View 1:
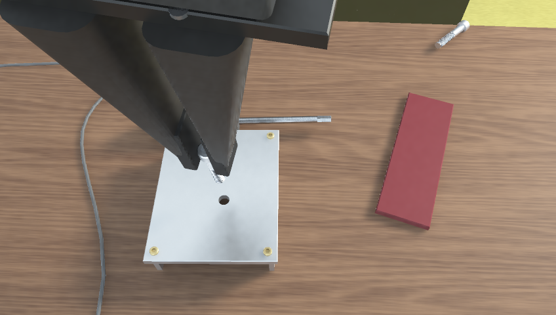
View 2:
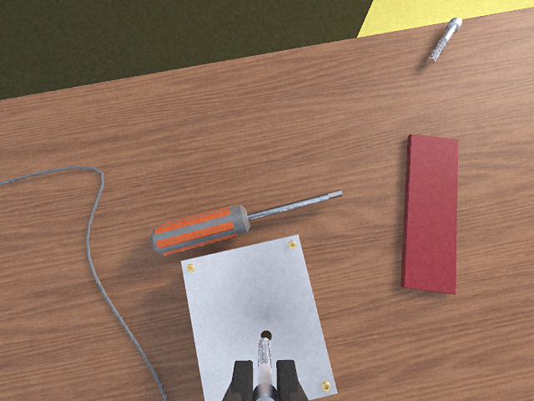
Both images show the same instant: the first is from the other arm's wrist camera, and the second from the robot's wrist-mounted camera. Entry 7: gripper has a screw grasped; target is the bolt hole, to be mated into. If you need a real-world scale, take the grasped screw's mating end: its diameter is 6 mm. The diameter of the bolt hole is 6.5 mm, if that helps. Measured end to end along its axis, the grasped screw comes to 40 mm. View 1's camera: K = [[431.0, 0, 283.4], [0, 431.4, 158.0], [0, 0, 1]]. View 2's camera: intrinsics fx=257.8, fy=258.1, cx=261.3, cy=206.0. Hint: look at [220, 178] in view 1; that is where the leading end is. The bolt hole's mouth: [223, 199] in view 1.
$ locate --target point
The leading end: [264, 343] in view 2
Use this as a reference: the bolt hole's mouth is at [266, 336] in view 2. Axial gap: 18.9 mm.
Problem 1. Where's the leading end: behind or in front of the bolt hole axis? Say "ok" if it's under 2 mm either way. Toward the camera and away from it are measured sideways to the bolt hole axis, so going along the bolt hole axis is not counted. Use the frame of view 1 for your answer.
behind
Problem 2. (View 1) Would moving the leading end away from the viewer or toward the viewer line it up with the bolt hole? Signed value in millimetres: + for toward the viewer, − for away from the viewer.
+3
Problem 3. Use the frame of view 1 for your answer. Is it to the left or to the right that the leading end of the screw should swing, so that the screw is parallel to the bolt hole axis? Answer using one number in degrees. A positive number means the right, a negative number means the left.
-5
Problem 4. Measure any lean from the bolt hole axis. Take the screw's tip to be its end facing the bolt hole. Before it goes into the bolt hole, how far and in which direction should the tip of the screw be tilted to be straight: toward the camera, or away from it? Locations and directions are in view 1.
10° toward the camera
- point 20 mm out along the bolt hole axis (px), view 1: [220, 182]
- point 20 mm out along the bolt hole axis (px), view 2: [266, 350]
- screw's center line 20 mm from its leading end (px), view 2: [264, 369]
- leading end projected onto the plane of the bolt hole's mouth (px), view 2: [264, 331]
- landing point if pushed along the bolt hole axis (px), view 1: [223, 195]
